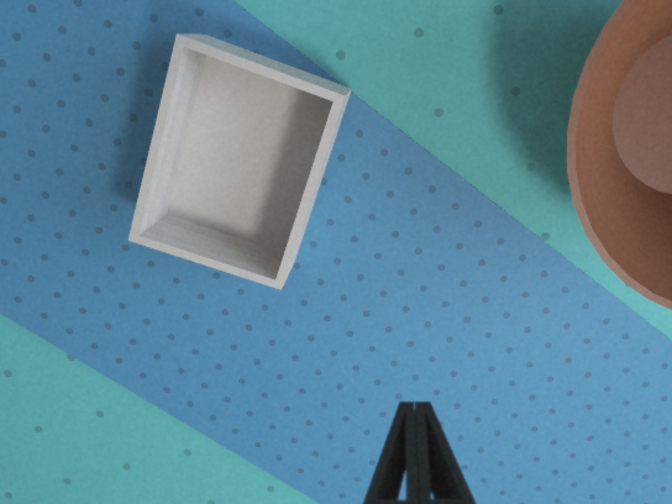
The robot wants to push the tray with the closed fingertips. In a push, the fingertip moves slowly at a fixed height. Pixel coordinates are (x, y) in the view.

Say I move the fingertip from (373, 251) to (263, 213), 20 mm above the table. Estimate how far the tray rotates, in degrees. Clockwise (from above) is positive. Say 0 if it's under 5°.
16
